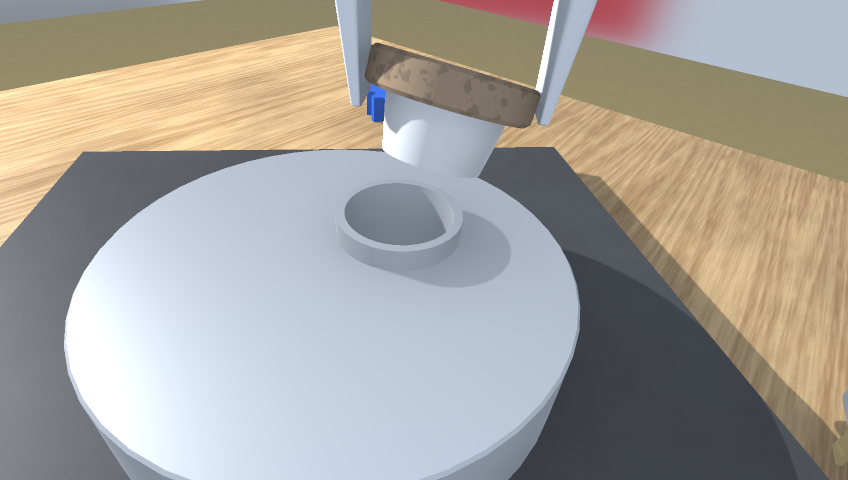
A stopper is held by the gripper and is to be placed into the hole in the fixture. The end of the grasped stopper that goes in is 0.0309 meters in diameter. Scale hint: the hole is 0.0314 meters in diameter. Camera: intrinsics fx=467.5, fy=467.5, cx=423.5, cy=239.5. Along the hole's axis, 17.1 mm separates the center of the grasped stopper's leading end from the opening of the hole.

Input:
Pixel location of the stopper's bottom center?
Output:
[431, 160]
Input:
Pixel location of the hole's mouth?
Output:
[399, 211]
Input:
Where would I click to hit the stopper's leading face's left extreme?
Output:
[382, 146]
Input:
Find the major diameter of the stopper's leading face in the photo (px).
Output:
101 px
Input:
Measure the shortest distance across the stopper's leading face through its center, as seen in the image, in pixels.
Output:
19 px
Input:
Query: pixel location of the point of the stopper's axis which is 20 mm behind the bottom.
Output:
[453, 83]
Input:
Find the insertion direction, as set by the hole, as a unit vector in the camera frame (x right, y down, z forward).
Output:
[-0.07, 0.79, 0.61]
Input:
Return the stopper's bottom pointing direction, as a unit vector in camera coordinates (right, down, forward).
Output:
[-0.27, 0.90, 0.34]
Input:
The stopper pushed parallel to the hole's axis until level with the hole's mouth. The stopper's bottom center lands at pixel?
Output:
[426, 213]
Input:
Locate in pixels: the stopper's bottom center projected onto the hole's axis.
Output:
[402, 157]
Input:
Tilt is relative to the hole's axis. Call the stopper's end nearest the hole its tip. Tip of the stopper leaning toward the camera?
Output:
Yes
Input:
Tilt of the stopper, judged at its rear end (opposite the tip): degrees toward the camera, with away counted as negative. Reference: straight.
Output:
-17°
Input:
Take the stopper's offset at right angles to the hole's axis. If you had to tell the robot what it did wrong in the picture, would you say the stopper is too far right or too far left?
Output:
I'd say it's too far right.
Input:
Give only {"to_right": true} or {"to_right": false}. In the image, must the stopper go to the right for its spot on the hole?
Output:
{"to_right": false}
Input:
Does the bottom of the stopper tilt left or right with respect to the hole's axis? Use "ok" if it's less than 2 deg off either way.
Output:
Left
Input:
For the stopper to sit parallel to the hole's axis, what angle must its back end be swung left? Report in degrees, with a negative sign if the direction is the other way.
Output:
11
